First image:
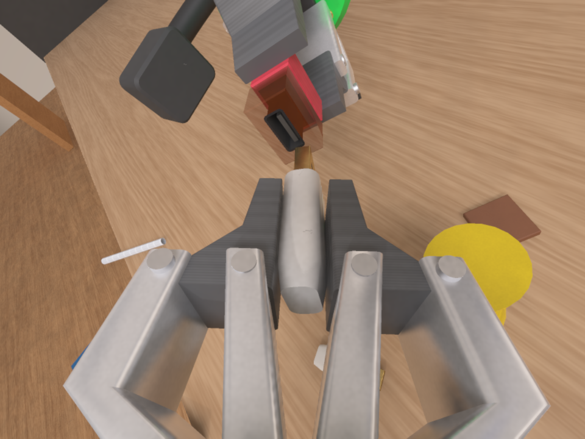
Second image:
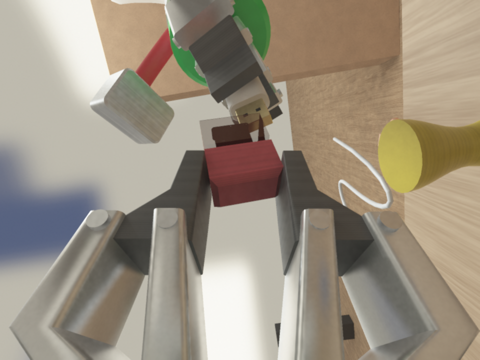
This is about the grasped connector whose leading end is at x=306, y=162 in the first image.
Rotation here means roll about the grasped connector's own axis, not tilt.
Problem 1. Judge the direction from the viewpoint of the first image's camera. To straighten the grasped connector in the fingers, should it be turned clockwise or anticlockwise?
clockwise
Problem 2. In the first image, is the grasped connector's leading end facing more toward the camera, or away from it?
away
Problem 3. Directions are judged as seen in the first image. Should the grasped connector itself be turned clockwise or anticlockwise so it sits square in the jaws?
clockwise
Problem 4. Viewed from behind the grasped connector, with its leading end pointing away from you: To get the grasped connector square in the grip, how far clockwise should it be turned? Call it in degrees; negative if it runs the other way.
10.8
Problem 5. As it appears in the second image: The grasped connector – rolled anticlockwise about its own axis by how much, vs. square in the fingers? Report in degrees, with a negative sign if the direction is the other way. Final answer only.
-10.8
